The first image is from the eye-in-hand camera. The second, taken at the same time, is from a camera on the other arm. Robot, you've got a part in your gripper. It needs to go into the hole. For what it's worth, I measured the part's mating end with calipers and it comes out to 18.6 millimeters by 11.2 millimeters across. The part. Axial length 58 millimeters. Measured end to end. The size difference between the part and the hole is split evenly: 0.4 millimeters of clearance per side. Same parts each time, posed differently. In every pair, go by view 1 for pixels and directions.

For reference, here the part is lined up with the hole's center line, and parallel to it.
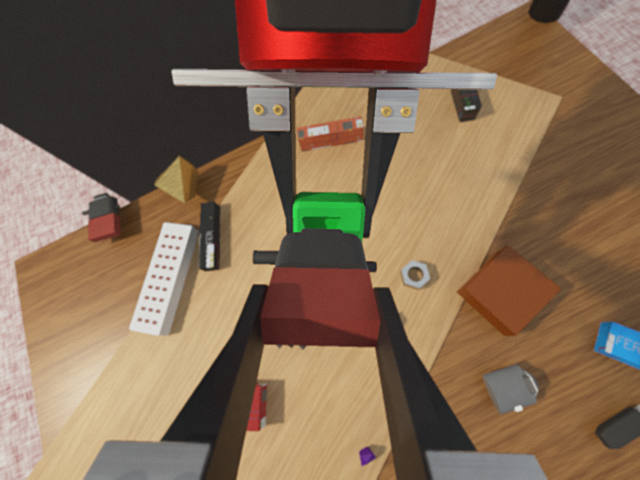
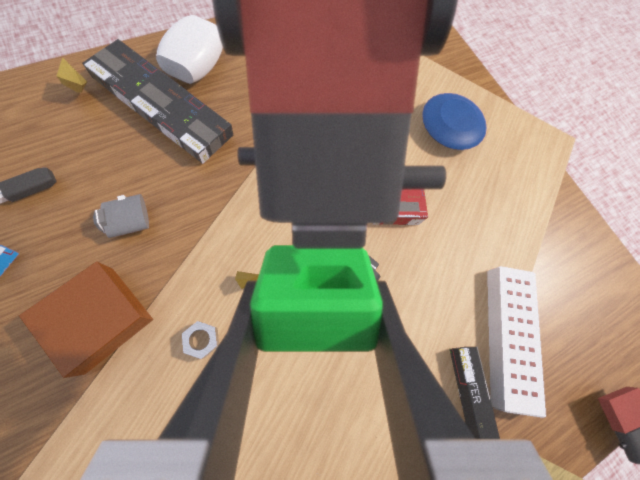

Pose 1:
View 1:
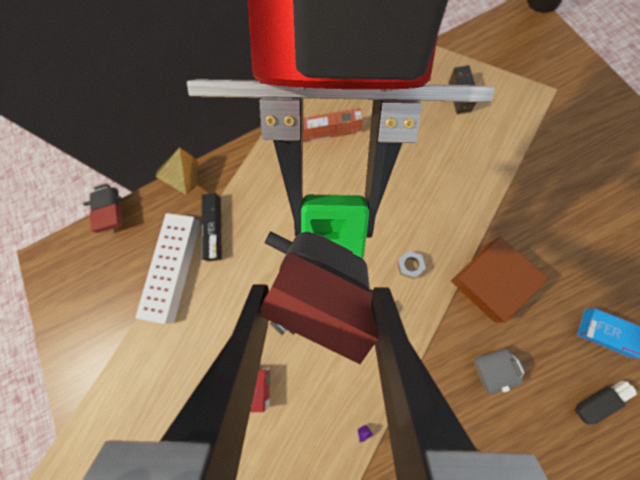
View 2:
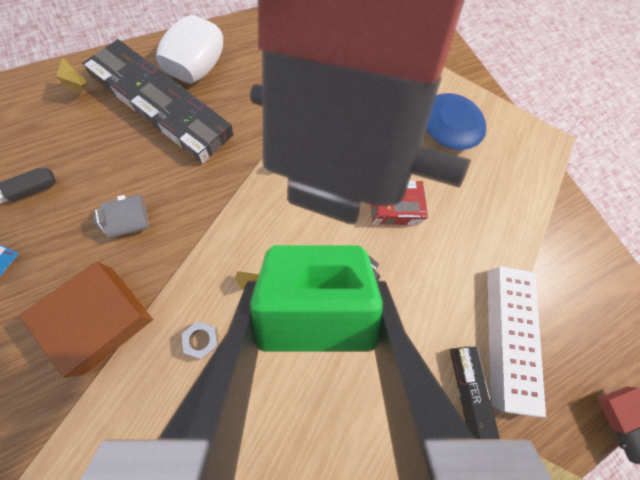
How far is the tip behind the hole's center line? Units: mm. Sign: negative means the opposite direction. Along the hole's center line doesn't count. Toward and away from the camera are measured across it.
0
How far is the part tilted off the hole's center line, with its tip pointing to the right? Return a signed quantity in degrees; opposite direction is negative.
5

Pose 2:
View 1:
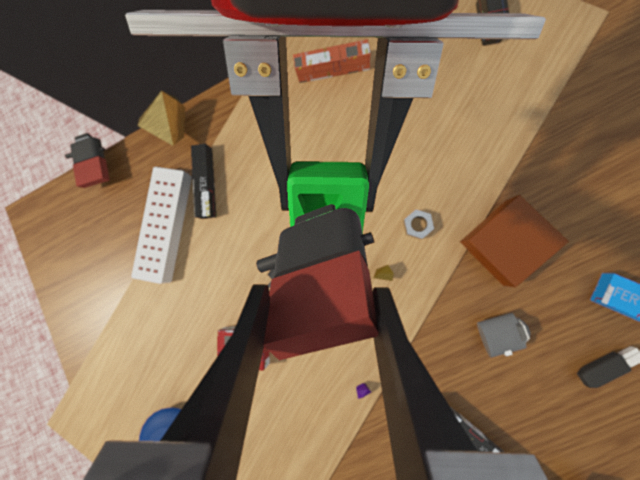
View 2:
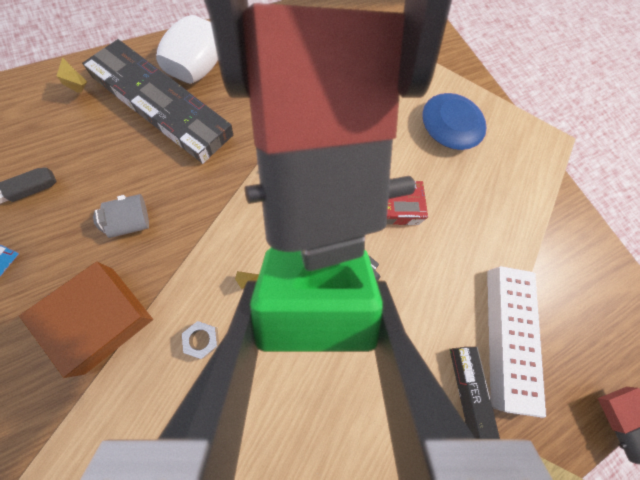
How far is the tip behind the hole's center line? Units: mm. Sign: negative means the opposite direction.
4
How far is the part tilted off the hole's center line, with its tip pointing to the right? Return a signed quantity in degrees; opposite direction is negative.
-2

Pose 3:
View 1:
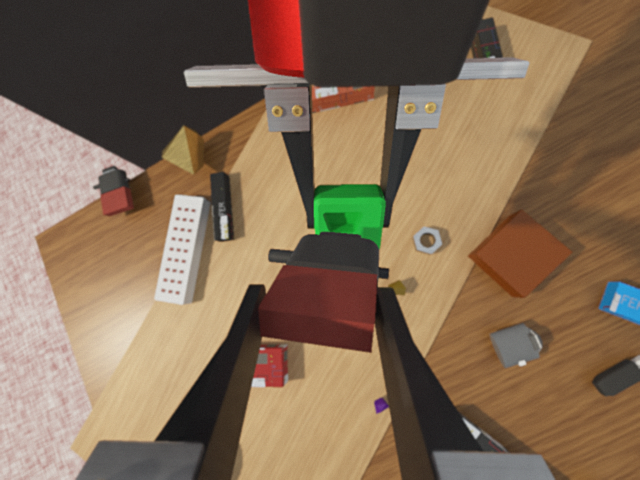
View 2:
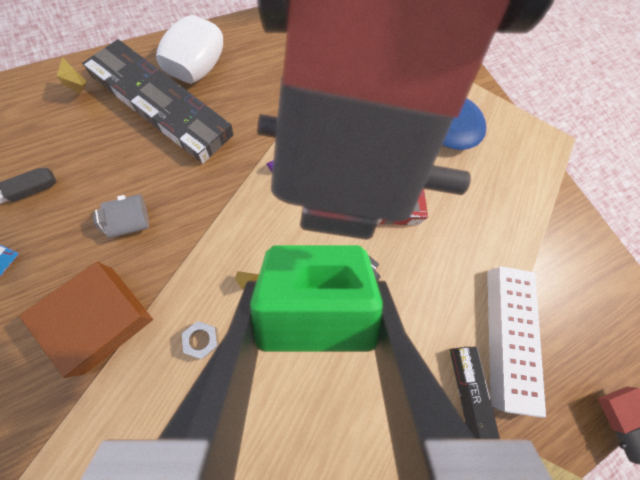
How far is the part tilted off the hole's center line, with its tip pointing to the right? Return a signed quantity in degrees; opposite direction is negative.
9

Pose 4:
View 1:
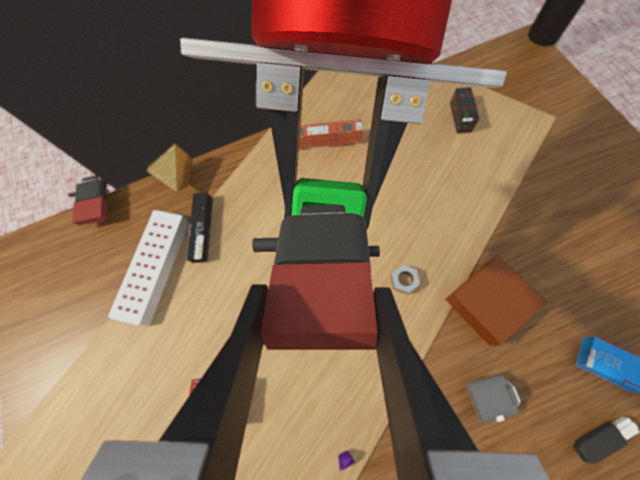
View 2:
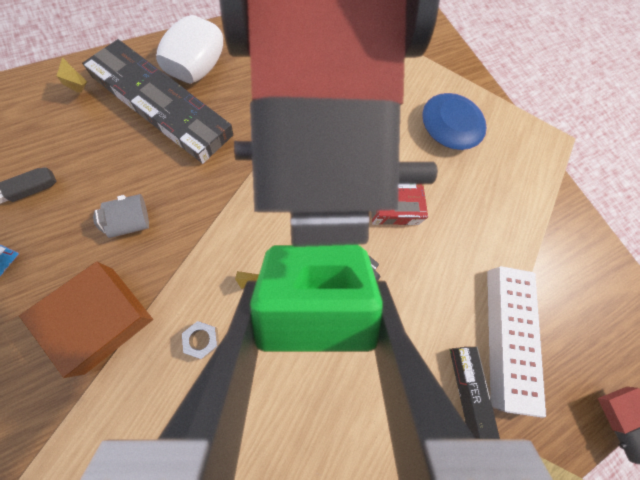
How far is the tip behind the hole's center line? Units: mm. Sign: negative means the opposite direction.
-5
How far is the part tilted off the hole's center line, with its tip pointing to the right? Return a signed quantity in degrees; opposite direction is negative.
1

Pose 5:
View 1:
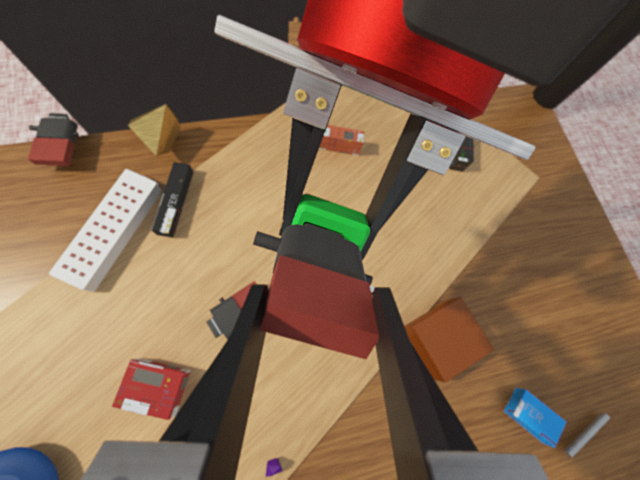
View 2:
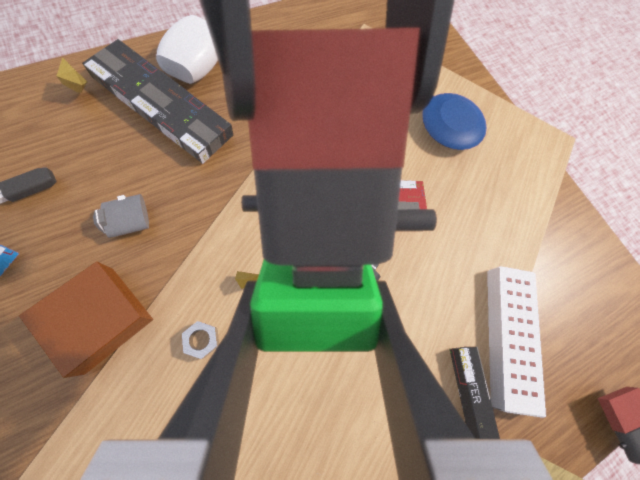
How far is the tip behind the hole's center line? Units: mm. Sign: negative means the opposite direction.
0
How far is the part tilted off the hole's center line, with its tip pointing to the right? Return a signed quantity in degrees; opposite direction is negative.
-1
